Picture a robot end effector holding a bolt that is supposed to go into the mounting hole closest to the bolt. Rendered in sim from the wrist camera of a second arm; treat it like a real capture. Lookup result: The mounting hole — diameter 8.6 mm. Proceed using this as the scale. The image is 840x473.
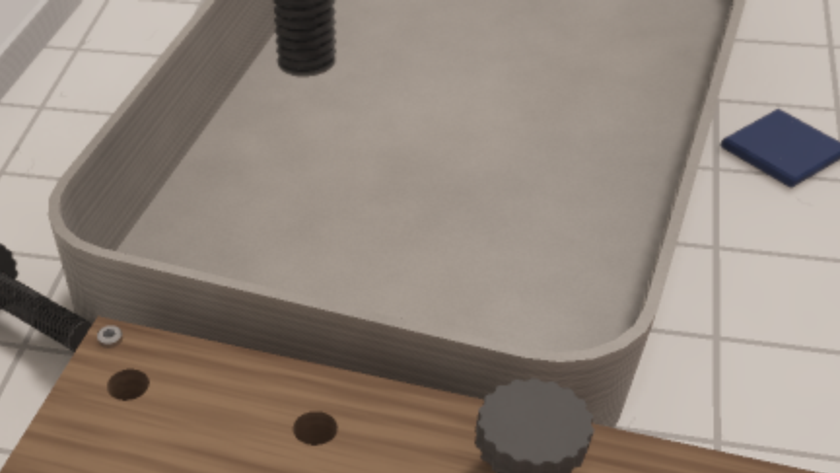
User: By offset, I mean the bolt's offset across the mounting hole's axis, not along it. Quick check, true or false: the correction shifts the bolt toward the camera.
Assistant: True
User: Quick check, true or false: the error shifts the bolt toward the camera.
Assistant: False
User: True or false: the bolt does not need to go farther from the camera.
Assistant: True
